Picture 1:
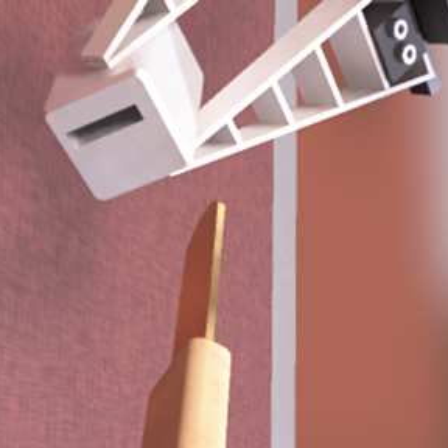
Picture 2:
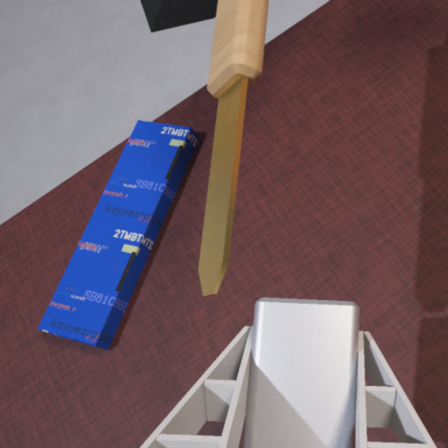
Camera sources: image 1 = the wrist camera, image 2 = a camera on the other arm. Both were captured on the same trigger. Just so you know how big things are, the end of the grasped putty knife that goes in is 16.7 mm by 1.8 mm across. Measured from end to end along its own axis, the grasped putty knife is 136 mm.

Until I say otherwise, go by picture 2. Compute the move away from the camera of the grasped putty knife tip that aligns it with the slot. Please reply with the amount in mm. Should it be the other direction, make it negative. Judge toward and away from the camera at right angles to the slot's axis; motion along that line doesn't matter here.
+8.7

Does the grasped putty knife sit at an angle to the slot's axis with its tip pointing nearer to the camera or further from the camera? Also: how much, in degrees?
0°

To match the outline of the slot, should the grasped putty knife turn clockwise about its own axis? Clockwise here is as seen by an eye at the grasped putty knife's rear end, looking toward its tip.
yes

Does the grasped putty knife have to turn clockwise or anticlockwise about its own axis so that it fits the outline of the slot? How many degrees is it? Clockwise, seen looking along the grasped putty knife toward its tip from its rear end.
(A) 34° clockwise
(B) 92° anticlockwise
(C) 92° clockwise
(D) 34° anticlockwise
A
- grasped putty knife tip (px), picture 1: (206, 211)
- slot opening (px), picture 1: (104, 126)
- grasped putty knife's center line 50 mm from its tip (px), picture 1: (193, 333)
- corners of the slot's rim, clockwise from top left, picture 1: (65, 133), (135, 103), (144, 119), (74, 148)
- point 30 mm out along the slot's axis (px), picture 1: (86, 191)
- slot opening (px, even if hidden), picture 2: (324, 306)
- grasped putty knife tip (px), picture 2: (209, 295)
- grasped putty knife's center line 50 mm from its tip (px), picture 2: (228, 126)
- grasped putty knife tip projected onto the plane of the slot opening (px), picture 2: (209, 295)
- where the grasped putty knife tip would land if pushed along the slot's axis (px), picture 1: (206, 210)

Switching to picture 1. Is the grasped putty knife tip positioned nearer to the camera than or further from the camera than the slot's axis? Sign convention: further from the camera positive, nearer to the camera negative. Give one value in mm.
+17.1
